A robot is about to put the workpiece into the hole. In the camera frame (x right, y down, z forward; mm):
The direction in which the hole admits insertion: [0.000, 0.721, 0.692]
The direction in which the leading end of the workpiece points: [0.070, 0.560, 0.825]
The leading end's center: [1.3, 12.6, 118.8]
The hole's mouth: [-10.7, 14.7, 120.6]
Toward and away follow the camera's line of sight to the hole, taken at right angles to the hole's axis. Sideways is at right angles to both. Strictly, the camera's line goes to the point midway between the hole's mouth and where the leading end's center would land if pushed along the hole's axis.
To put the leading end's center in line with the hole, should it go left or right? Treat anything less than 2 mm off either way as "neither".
Left
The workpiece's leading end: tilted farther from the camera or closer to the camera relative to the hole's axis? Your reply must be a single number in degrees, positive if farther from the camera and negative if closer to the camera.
12
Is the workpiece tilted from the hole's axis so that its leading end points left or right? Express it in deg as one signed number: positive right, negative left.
5
